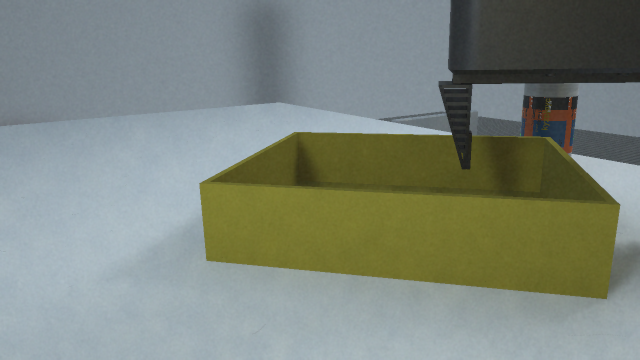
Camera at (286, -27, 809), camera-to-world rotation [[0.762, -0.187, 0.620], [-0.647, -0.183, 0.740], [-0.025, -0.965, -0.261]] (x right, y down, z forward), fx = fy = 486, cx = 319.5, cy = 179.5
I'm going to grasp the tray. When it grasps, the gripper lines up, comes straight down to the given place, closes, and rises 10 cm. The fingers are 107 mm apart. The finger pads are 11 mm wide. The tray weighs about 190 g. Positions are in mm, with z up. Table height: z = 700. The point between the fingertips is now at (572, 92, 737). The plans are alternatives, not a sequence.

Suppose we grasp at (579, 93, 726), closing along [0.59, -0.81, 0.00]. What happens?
It's held firmly, and lifts cleanly.

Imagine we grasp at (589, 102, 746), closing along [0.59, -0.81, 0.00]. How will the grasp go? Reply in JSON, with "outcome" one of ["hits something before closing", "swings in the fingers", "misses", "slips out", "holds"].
{"outcome": "misses"}

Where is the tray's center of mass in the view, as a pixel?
(402, 202)

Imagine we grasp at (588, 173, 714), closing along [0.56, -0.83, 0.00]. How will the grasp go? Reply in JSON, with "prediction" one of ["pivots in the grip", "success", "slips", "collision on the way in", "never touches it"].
{"prediction": "collision on the way in"}

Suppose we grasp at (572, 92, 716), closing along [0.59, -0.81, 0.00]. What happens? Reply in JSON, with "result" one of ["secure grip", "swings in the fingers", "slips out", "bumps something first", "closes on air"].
{"result": "secure grip"}

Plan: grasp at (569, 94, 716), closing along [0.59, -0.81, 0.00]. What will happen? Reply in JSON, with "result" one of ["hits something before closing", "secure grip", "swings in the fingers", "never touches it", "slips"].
{"result": "secure grip"}

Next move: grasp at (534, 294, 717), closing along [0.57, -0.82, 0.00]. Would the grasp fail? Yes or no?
Yes
